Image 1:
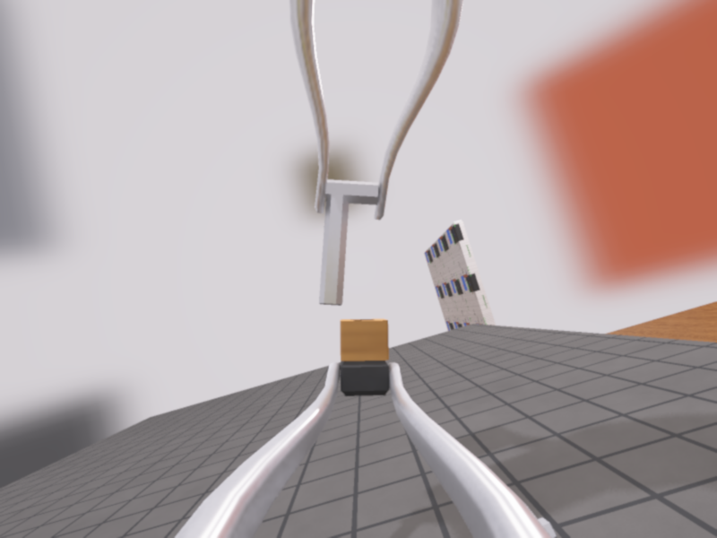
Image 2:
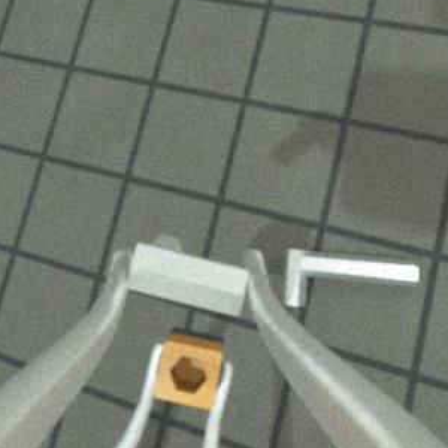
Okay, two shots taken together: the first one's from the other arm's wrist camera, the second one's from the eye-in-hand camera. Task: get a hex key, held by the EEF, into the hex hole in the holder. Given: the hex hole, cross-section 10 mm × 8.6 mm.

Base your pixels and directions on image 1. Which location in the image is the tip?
[330, 305]

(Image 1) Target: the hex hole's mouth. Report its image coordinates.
[363, 319]

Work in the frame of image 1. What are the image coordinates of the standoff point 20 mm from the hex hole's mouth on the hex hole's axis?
[362, 261]

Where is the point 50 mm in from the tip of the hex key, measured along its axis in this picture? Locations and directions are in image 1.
[338, 186]

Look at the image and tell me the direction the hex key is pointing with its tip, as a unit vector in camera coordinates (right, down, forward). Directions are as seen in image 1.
[-0.06, 0.99, -0.09]

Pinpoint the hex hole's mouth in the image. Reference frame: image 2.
[188, 374]

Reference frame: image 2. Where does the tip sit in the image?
[165, 252]

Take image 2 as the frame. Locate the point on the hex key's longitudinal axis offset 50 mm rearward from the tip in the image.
[156, 271]

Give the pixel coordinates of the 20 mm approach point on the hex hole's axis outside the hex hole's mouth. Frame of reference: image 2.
[181, 395]

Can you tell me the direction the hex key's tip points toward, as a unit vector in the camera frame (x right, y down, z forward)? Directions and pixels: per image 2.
[-0.03, 0.16, 0.99]

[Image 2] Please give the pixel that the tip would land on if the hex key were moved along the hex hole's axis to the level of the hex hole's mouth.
[167, 251]

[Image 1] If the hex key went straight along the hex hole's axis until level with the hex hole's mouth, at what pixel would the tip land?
[330, 317]

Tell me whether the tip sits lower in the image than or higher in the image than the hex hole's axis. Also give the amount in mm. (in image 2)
Higher, 31.2 mm

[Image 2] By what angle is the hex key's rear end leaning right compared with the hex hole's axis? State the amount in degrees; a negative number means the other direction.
4.2

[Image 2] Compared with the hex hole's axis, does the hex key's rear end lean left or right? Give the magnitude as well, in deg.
Right, 4.2°

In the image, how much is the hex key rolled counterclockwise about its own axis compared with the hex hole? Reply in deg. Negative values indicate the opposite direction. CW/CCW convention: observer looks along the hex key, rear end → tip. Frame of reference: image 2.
-2.9

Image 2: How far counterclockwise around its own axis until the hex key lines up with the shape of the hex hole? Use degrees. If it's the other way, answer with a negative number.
2.9

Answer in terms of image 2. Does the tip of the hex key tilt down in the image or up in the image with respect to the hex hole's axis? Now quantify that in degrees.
Up, 0.7°

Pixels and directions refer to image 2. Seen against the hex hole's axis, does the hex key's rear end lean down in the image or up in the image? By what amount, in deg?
Down, 0.7°

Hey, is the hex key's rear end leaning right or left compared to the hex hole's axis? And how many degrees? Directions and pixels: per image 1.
Right, 4.2°

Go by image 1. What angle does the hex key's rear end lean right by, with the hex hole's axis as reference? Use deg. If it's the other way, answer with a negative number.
4.2

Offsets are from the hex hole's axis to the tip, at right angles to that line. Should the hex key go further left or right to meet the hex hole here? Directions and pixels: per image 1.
right

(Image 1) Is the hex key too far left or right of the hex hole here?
left

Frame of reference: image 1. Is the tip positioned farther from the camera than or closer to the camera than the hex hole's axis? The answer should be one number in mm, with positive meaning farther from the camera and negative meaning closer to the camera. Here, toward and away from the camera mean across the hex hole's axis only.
29.3
